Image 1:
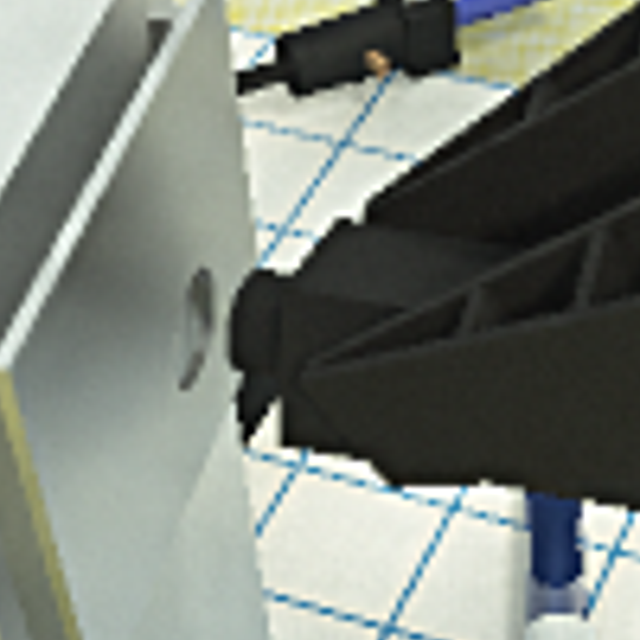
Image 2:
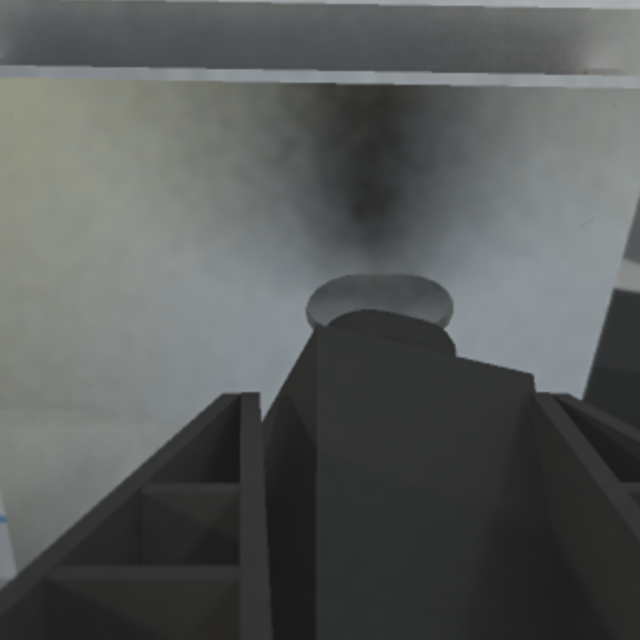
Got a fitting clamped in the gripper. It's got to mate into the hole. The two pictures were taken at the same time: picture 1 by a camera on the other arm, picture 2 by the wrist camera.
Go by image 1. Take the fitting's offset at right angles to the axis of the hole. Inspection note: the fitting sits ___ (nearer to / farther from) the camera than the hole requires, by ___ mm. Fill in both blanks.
Nearer to, 1.3 mm

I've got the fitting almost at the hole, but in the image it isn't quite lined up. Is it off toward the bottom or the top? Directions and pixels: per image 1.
top

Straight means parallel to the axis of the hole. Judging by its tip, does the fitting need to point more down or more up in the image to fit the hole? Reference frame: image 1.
down

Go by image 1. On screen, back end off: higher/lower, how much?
Lower, 2°
